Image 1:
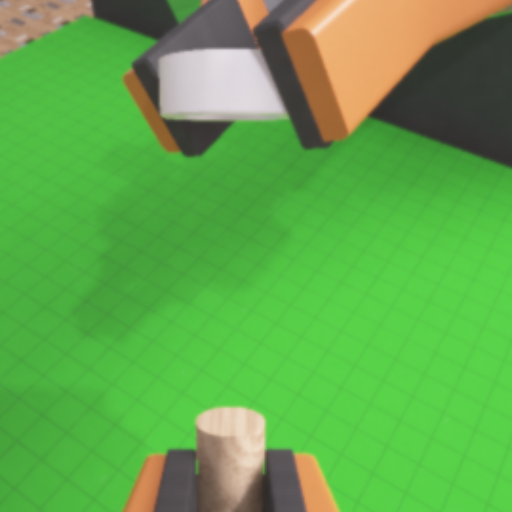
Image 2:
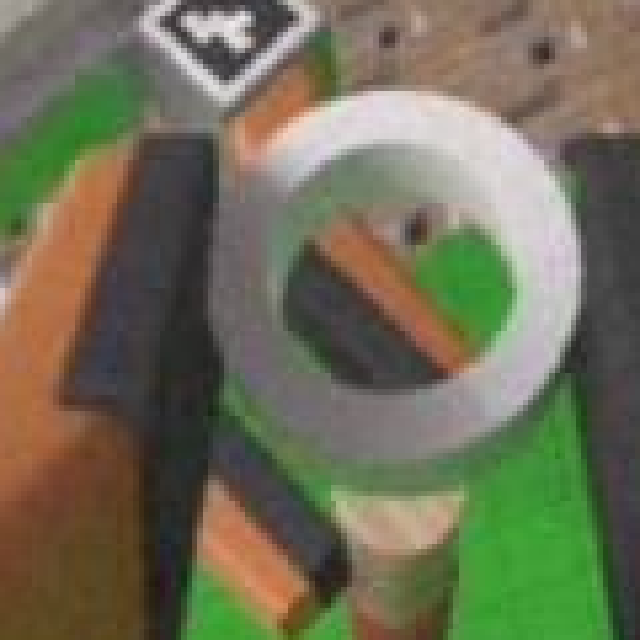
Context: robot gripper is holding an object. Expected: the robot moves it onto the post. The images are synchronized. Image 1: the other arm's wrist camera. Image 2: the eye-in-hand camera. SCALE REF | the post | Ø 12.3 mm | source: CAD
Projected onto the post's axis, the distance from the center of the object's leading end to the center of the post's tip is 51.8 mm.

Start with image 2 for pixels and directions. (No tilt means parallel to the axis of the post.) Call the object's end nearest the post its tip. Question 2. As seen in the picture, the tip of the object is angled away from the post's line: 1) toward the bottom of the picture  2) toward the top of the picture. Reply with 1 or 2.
1

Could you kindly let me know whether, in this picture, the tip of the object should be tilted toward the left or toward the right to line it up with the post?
The tip should be tilted toward the left.

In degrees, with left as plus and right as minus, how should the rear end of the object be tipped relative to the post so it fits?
-3°
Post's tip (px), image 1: (230, 420)
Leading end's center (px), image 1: (233, 117)
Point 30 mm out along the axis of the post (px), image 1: (230, 254)
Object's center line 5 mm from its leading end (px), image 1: (233, 83)
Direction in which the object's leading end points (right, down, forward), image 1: [0.00, 0.96, 0.28]
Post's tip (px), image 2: (398, 480)
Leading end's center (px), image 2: (399, 309)
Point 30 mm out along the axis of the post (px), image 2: (398, 391)
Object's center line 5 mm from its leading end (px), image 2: (394, 280)
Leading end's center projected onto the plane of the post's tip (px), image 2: (398, 487)
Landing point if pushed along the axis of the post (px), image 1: (232, 419)
